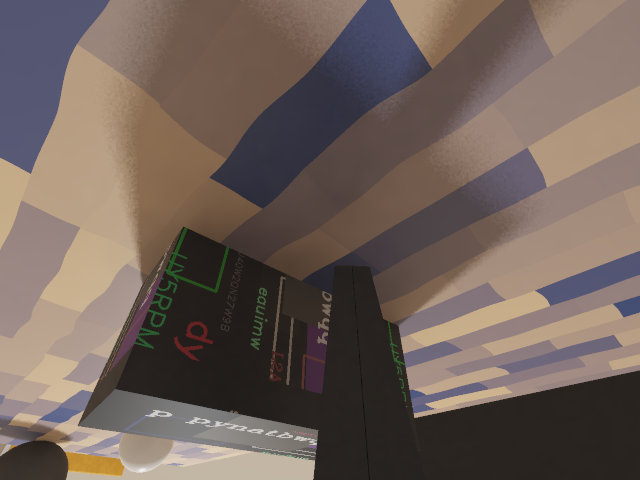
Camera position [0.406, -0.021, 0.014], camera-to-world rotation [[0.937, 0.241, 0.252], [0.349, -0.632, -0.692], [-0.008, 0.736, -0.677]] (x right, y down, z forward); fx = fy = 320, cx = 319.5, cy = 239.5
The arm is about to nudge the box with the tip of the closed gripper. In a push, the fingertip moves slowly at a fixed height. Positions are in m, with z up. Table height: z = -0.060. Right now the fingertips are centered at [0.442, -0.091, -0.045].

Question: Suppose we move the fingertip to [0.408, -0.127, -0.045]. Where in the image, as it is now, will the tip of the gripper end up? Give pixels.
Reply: [221, 308]

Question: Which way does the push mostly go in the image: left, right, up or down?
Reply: left

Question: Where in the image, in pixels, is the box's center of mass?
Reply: [275, 364]

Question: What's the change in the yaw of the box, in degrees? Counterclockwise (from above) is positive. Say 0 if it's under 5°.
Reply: 21

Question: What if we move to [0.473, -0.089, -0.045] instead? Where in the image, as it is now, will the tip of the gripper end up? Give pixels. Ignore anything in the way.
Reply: [441, 288]

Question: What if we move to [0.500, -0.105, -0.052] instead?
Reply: [468, 308]

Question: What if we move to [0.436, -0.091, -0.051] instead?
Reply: [331, 252]

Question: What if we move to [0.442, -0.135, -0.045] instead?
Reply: [305, 333]
